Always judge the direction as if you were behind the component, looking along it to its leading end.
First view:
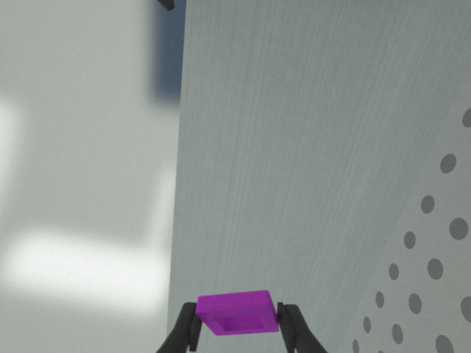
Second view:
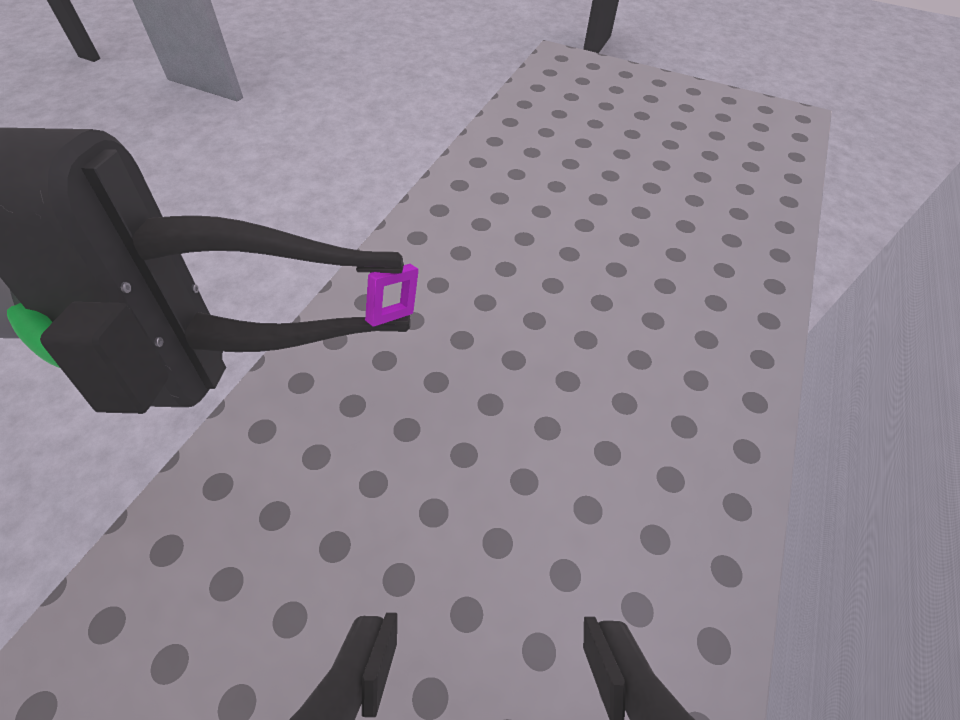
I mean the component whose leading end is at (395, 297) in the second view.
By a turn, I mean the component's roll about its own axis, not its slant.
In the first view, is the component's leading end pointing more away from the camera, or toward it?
Away
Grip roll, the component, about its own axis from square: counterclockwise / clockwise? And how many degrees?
15° counterclockwise
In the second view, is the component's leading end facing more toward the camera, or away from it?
Toward
